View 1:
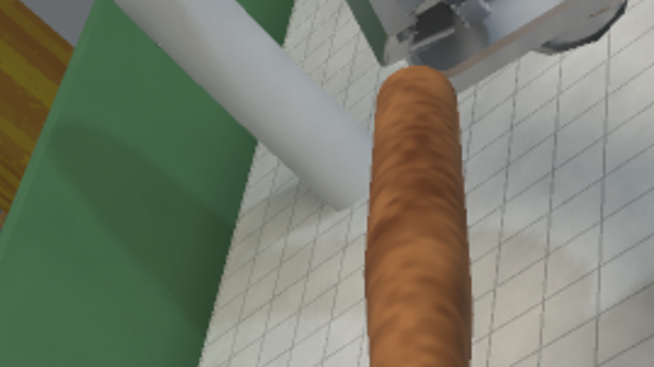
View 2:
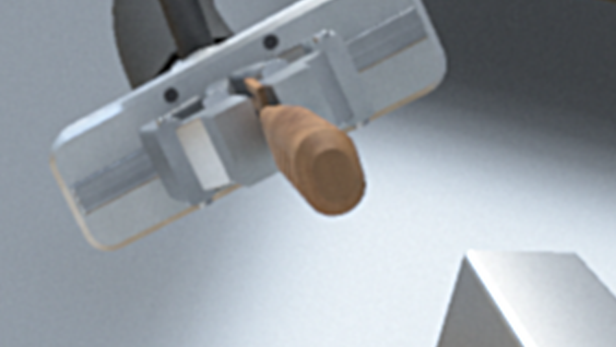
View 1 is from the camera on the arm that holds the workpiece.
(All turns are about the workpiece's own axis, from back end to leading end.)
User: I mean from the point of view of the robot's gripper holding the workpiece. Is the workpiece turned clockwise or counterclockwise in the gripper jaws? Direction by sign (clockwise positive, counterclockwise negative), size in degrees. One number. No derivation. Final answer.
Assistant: -6.5
